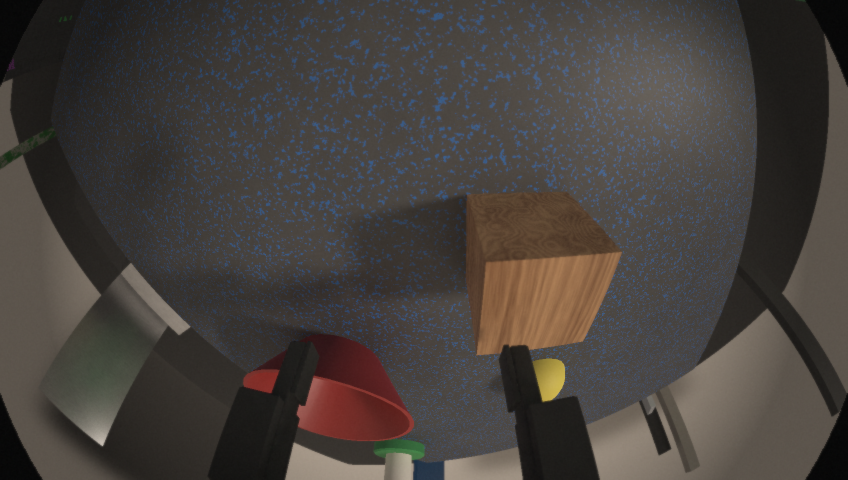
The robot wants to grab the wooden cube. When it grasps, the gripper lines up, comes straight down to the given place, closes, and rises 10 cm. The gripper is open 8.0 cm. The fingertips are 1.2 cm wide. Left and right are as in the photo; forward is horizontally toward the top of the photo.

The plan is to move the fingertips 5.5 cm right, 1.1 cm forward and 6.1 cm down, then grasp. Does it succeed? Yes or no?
Yes

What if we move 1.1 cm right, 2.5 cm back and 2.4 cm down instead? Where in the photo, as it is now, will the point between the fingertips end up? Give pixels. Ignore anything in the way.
[431, 344]

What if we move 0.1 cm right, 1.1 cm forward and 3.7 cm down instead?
[411, 277]

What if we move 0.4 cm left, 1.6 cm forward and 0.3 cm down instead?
[393, 324]

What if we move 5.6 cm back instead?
[410, 405]
